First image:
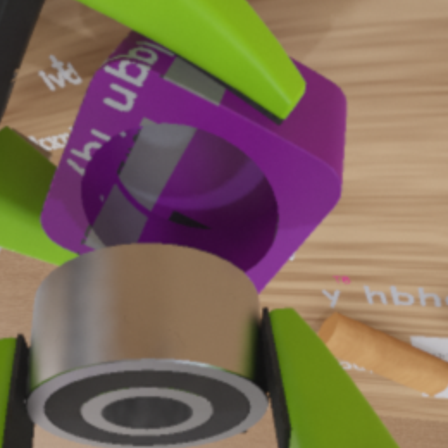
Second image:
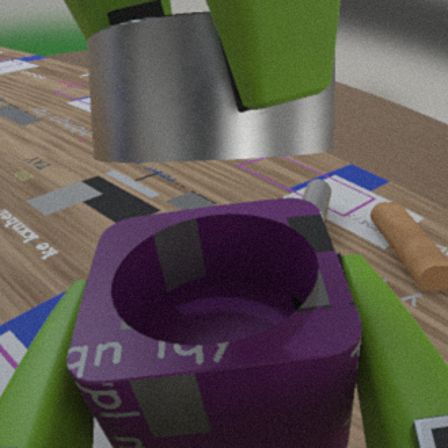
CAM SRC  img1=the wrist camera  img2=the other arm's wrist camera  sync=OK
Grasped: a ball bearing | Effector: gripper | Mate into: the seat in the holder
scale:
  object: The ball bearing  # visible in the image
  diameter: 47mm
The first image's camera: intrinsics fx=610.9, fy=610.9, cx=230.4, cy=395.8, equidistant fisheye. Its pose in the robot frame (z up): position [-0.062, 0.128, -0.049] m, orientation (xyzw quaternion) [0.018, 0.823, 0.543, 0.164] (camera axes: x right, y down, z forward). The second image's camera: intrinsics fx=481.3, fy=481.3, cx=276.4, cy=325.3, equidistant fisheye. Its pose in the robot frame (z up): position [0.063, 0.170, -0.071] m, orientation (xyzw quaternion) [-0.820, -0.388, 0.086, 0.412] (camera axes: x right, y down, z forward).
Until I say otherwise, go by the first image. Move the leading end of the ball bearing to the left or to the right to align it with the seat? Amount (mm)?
left, 1 mm
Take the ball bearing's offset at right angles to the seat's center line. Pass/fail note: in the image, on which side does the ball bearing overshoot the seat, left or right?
Right
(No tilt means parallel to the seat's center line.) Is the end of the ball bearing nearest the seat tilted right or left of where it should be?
left
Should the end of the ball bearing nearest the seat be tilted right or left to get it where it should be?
right
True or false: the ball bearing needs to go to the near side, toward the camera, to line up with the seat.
True
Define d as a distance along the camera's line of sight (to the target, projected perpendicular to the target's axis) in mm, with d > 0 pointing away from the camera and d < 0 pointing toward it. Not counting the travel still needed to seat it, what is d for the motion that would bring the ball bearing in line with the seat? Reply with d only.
-4
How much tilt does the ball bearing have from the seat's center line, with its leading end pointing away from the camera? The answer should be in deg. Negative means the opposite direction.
-8
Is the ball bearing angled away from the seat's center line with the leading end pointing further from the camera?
no
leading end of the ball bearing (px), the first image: [146, 311]
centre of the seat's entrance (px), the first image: [177, 211]
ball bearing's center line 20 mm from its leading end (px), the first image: [146, 400]
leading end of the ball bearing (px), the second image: [213, 147]
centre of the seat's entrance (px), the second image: [212, 268]
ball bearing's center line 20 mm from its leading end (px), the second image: [211, 47]
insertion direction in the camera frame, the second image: [0.05, 0.71, 0.70]
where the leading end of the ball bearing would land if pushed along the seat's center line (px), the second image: [229, 261]
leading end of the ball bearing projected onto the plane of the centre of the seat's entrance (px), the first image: [178, 225]
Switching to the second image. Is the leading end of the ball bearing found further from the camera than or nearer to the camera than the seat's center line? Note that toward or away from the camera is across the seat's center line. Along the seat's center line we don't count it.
further
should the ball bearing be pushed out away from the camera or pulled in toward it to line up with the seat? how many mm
pulled in toward the camera, 2 mm
